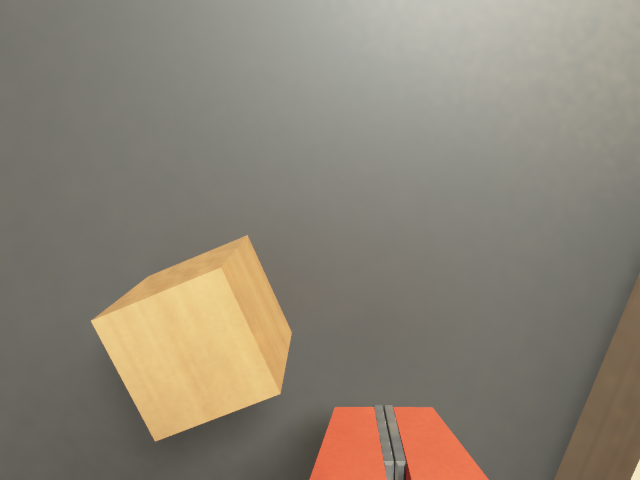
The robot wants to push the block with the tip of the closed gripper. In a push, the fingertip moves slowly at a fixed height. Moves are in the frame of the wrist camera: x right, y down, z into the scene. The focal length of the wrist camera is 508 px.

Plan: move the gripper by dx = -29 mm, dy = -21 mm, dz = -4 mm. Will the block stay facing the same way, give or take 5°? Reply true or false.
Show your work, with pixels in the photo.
The push goes from [382, 428] to [222, 317].
In the photo, it goes mostly left.
The center of mass is at [206, 327]. Projected to the push's height, it's at [202, 333].
The push's line passes above the center of mass.
Pushing left, above the center of mass, turns it counterclockwise.
Answer: false
